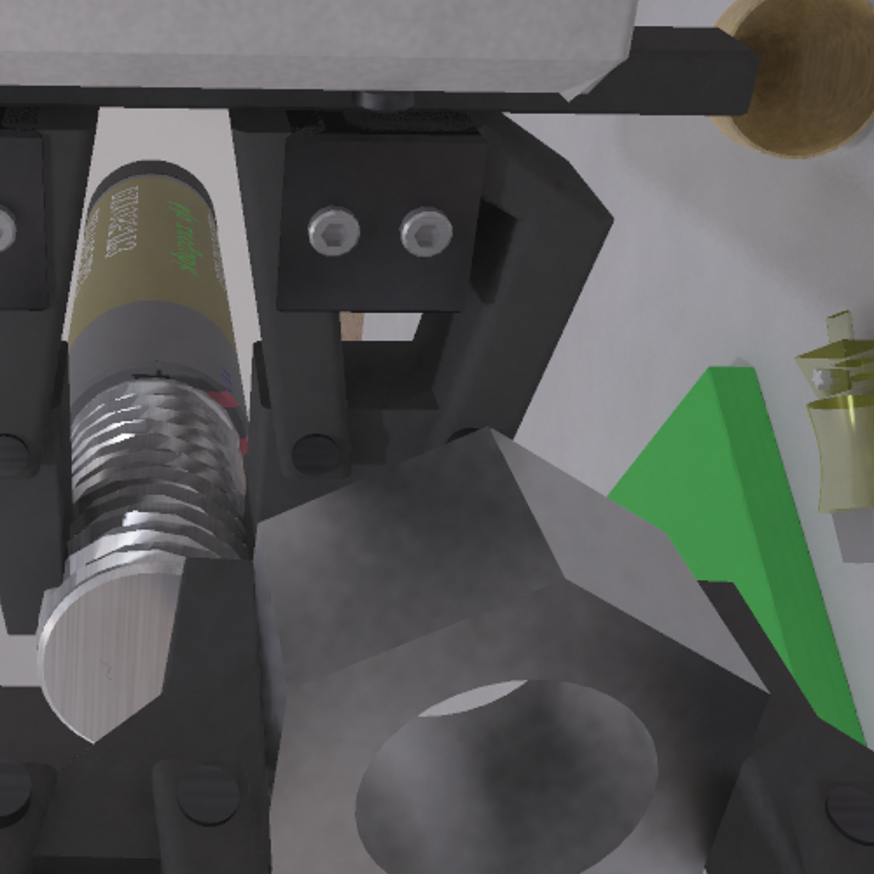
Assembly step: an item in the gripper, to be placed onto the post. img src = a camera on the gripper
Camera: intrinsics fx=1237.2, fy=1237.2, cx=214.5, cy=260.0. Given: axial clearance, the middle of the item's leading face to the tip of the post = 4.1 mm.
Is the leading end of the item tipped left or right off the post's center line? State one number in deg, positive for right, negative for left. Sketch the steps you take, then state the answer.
Leading end at [444, 620]
20 mm back along its center line: [505, 791]
If it were straight, that would be at [500, 770]
The difference has a component of 3.5 px right
At about 12.42 px/mm, that's 3.5 / 12.42 = 0.3 mm
Its back end leans asin(0.3 / 20) = 1° that way, so its leading end points left
Answer: -1
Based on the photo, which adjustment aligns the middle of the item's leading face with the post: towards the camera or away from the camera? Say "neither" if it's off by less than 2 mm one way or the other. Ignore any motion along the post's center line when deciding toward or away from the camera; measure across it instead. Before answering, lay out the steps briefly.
Leading end at [444, 620], post at [152, 666]
Gap along the axis ≈ 4.1 mm
Pushed straight on, it lands at [434, 594]
Its miss has a component of 22.1 px towards the camera
Scale that way ≈ 8.48 px/mm
Offset = 22.1 / 8.48 = 2.6 mm
Answer: away
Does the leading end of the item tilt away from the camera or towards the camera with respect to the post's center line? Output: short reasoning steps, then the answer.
If it were straight, the item would be seen about 38° from end-on
It's seen about 44° from end-on
Its back end leans 44 - 38 = 6° away from the camera, so its leading end points towards the camera
Answer: towards
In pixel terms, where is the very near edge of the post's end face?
[131, 574]
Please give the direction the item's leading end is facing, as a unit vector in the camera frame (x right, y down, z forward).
[-0.08, -0.43, 0.90]
